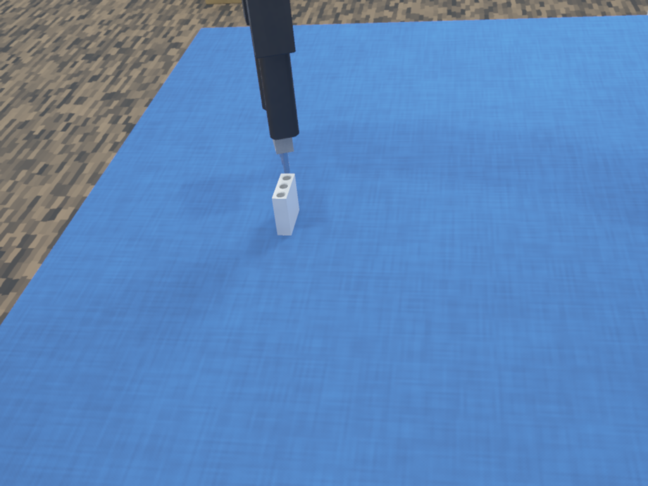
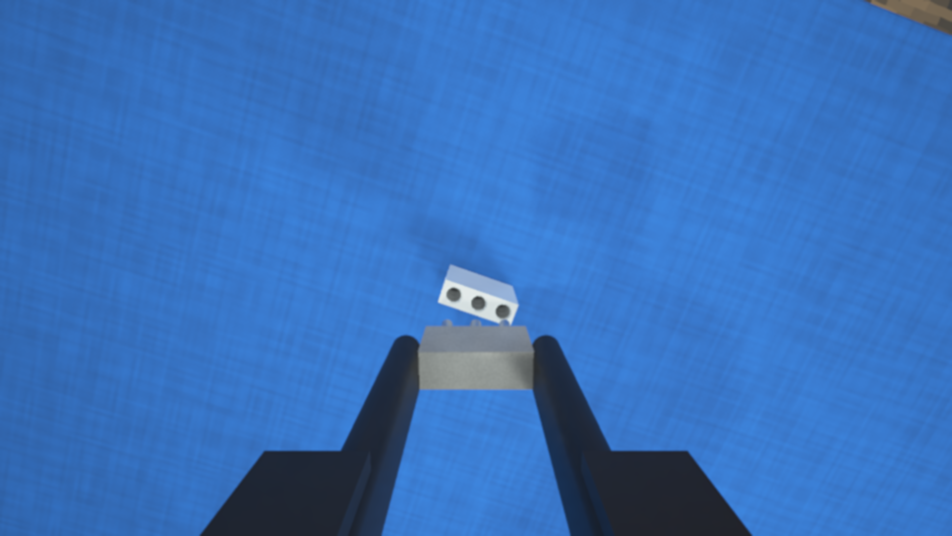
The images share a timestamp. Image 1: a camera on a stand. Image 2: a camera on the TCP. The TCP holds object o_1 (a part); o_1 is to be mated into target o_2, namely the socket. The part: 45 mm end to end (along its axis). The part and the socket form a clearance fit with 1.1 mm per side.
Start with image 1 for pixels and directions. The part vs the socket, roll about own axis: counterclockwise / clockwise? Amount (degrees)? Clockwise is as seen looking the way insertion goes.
counterclockwise, 19.7 deg
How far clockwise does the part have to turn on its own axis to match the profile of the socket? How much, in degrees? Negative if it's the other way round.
19.7
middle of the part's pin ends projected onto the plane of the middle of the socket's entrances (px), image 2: [475, 310]
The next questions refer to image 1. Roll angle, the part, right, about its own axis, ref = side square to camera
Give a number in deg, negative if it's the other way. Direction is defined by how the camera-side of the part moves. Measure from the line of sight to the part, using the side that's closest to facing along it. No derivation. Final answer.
4.2
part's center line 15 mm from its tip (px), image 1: [282, 147]
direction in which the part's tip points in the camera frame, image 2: [0.00, -0.20, 0.98]
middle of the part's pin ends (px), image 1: [284, 164]
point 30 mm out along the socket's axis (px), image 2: [478, 324]
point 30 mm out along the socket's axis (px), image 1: [278, 153]
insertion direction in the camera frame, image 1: [0.09, 0.79, 0.61]
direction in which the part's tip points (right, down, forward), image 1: [0.09, 0.79, 0.61]
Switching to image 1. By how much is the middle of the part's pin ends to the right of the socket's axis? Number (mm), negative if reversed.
3.4
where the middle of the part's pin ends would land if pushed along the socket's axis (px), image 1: [287, 185]
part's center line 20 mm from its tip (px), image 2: [475, 342]
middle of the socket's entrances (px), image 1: [283, 185]
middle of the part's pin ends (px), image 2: [475, 324]
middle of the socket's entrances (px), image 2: [478, 303]
